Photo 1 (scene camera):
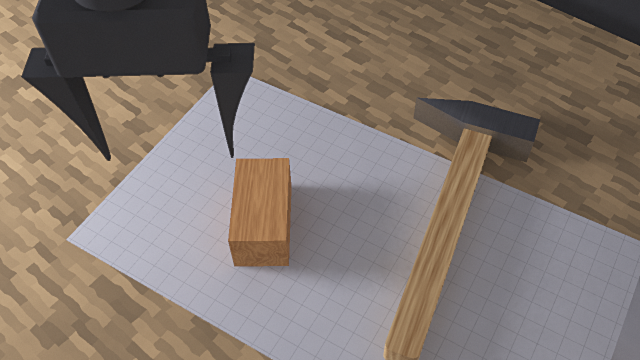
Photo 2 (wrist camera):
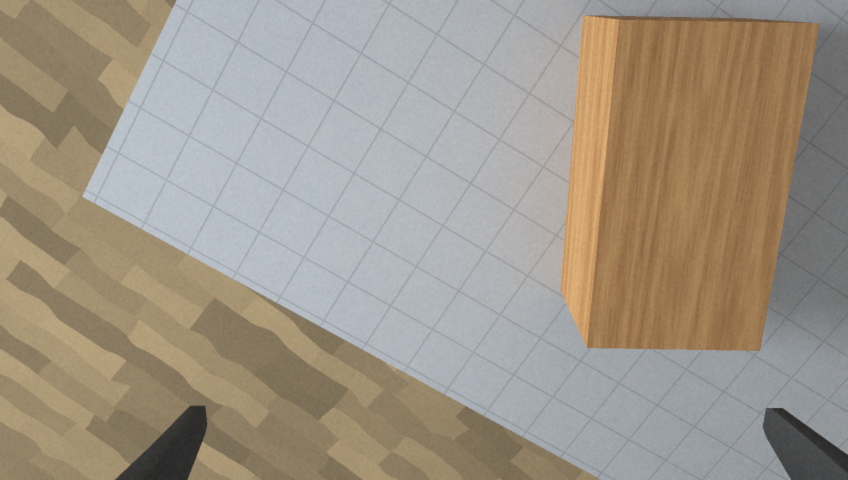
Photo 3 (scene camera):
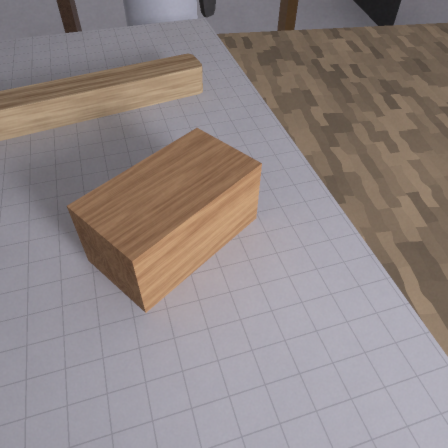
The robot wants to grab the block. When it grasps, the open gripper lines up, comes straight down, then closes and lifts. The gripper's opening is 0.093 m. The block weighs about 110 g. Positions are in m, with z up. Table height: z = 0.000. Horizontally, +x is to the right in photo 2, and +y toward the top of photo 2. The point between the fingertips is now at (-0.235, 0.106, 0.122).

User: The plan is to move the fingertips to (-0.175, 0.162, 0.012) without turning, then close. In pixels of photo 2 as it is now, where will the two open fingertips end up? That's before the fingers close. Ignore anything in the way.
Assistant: (504, 35) and (829, 36)

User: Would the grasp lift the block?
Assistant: Yes.

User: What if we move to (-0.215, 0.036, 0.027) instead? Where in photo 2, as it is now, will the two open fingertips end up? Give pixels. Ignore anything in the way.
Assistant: (374, 442) and (663, 443)
